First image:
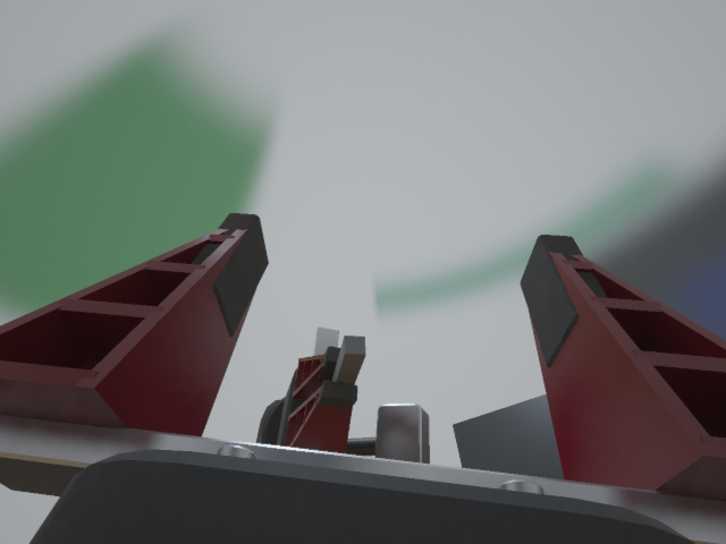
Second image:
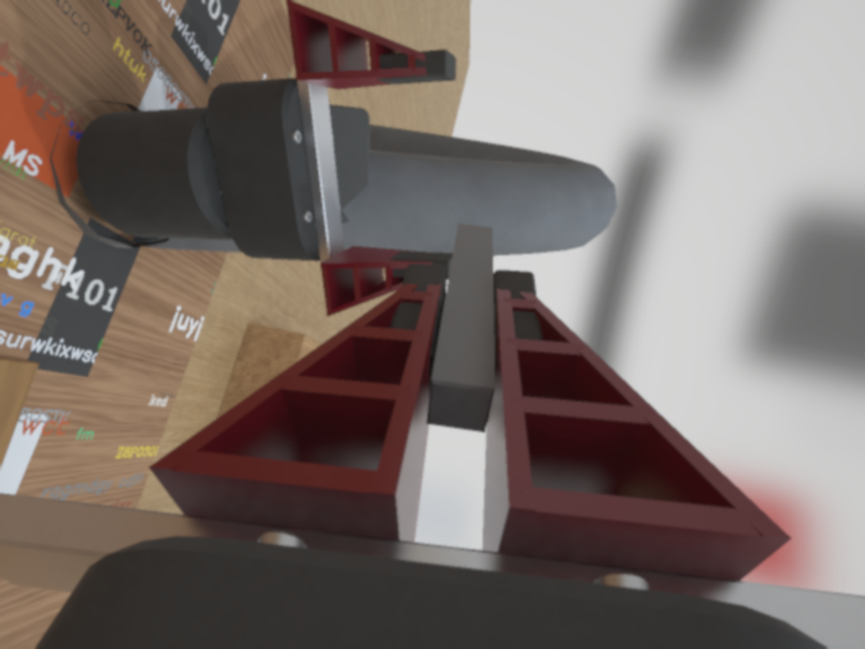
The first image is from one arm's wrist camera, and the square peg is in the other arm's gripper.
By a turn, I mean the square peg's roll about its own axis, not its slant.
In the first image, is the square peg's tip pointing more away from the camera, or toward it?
toward
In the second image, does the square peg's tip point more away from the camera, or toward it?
away
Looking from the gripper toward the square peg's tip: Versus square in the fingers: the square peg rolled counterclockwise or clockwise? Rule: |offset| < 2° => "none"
clockwise
